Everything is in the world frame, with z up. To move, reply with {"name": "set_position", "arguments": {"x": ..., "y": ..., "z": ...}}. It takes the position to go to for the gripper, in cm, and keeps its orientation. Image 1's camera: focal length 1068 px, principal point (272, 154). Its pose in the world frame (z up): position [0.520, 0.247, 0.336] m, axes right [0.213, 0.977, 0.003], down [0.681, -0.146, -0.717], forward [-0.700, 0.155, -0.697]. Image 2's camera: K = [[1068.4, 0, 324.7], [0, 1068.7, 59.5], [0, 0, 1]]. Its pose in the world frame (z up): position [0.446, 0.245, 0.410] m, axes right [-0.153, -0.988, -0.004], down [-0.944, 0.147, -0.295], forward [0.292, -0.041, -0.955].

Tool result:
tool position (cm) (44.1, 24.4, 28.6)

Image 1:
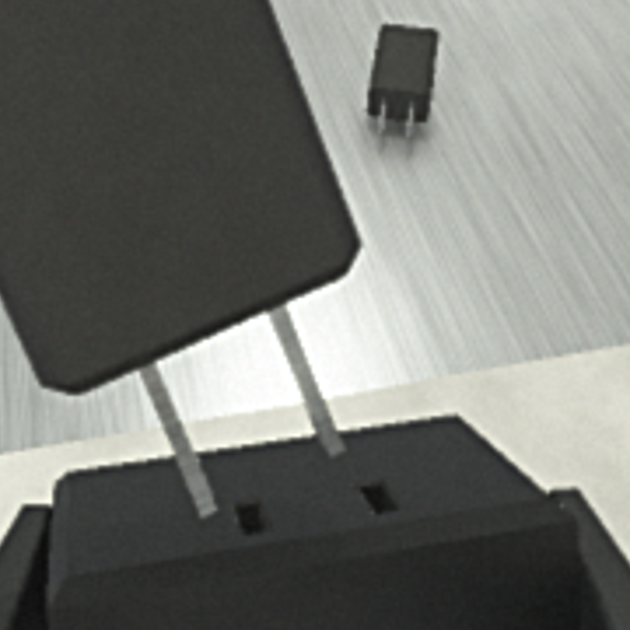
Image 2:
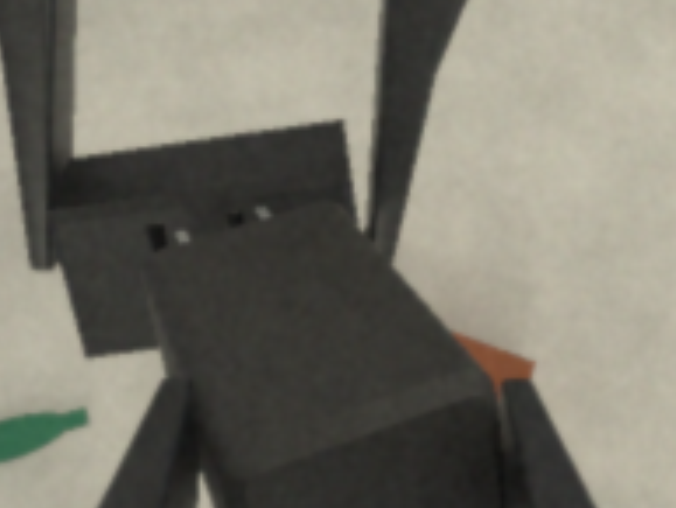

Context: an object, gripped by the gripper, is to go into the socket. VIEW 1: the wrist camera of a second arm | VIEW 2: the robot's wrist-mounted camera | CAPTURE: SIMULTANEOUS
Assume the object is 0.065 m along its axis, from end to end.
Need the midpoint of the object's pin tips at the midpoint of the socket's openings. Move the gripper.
{"name": "set_position", "arguments": {"x": 44.2, "y": 24.8, "z": 28.0}}
